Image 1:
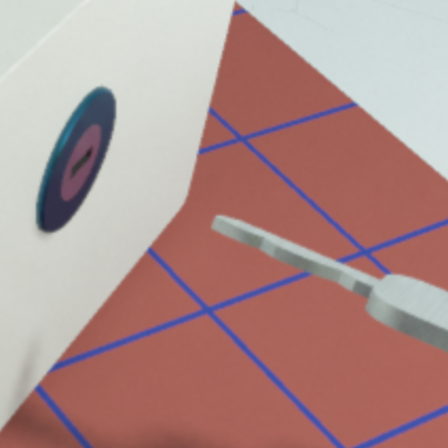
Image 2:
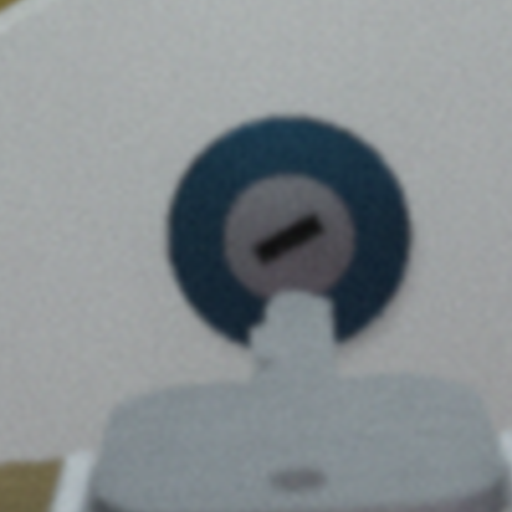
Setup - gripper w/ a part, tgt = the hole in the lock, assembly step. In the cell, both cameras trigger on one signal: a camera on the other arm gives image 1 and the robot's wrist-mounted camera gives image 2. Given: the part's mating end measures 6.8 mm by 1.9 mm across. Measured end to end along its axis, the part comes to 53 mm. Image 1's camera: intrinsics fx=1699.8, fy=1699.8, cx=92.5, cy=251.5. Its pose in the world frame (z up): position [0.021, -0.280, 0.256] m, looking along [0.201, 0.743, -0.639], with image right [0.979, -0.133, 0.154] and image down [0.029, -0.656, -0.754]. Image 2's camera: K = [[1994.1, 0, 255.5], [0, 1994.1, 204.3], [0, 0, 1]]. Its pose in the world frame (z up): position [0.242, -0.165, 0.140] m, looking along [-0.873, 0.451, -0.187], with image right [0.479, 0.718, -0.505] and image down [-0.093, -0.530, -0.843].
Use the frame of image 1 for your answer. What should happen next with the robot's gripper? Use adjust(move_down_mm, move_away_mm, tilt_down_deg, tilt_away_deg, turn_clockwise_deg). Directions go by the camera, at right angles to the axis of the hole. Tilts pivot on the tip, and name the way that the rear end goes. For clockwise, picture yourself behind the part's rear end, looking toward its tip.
adjust(-0.1, -0.1, 1, -1, -27)
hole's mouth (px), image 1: (81, 162)
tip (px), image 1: (215, 221)
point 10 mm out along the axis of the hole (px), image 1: (138, 187)
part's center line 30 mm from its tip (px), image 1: (399, 300)
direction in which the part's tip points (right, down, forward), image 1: [-0.89, -0.39, 0.25]
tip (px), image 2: (289, 303)
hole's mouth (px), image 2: (288, 238)
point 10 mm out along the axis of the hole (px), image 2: (288, 264)
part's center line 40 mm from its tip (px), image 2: (297, 460)
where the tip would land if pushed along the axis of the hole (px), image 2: (289, 239)
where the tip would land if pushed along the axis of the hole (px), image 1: (80, 163)
